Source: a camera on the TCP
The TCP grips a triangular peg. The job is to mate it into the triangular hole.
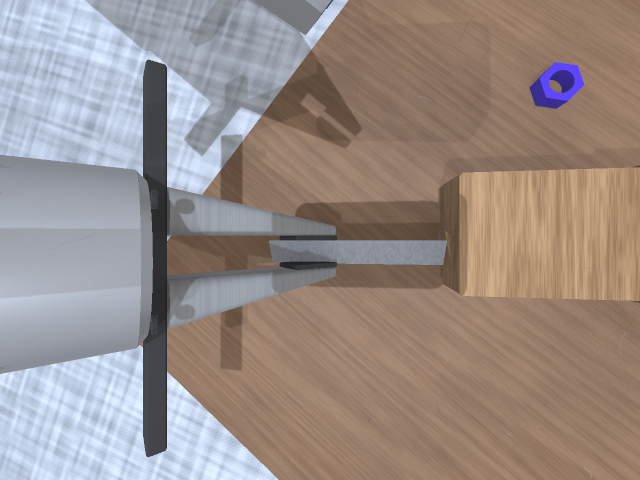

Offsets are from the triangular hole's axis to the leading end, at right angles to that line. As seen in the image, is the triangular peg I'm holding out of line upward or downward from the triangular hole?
downward
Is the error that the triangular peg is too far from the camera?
Yes
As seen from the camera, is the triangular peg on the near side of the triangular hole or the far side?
far
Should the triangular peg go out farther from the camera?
No
